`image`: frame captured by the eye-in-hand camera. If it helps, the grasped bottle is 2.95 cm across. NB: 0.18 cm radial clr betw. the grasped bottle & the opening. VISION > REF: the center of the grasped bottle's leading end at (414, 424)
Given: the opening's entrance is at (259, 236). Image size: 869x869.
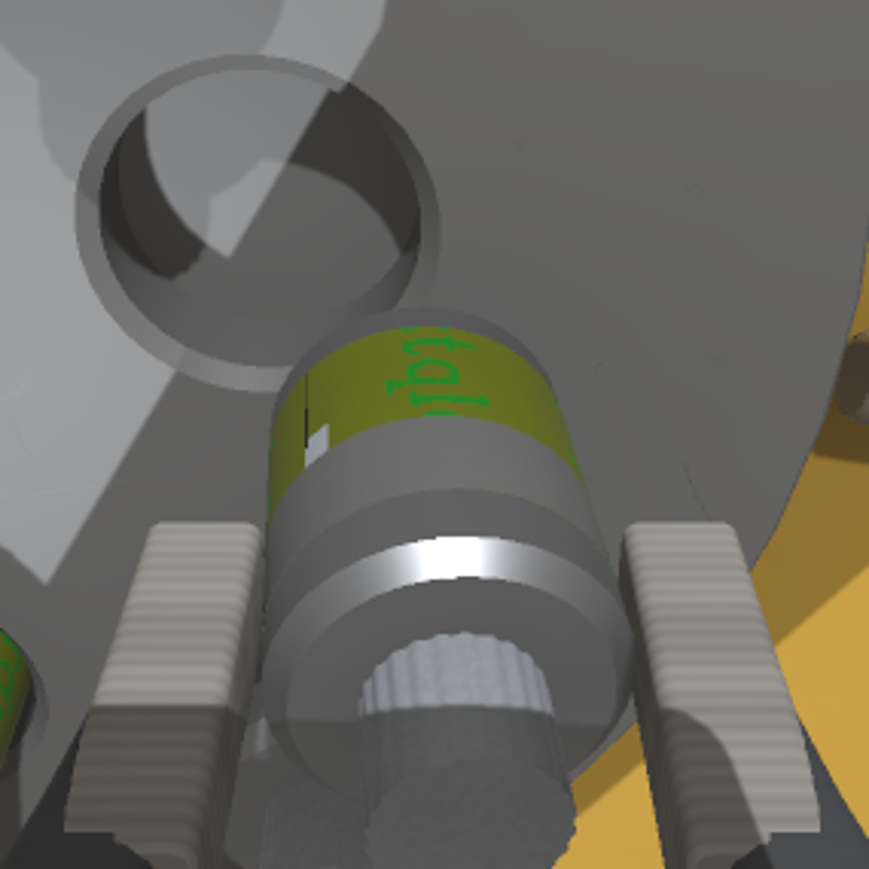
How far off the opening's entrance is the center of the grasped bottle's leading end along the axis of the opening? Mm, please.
9.1 mm
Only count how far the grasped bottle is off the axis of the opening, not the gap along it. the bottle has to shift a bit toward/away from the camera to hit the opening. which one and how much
toward, 15.4 mm
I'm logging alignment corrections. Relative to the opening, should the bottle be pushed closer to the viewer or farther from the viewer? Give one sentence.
It should be pushed closer to the viewer.
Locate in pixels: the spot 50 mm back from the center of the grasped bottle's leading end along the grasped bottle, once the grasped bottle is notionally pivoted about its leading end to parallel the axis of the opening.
(425, 810)
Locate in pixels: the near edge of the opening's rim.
(265, 76)
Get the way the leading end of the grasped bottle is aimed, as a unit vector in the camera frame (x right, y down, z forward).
[-0.09, -0.53, 0.84]
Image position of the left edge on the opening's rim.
(94, 221)
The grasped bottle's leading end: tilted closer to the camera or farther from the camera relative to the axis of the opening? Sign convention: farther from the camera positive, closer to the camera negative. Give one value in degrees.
-1
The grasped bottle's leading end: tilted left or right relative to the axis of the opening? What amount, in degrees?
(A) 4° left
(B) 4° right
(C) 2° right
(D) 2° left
A
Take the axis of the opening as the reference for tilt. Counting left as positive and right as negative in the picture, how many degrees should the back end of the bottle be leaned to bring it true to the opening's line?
4°
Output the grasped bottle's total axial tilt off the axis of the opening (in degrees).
4°
